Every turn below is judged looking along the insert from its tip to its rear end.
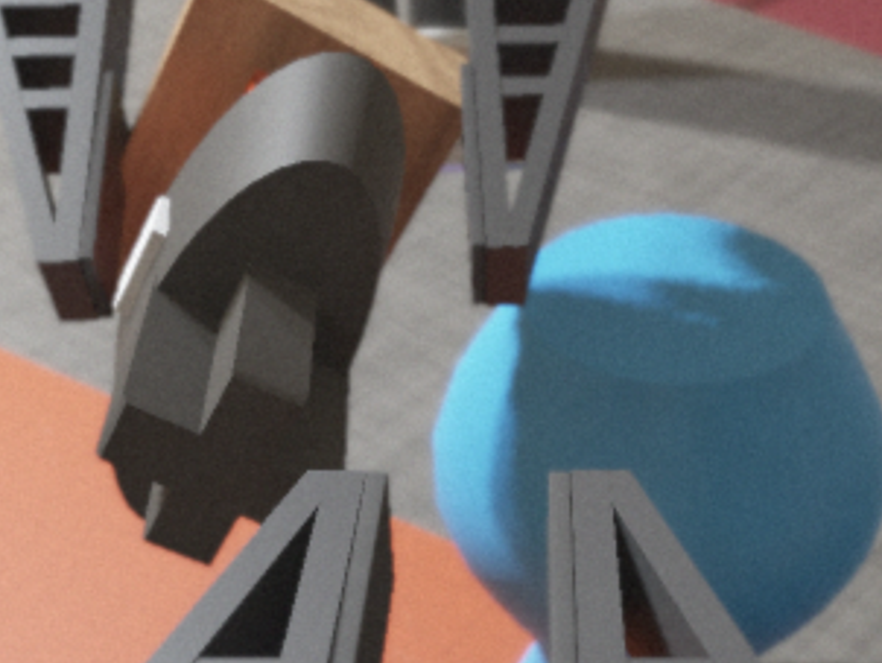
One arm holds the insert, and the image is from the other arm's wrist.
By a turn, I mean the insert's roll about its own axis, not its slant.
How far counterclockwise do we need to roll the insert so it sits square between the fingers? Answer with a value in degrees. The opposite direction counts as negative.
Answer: 31.1

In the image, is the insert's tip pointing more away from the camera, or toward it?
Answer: toward

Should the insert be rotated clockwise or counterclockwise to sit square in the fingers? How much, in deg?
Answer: counterclockwise, 31.1°
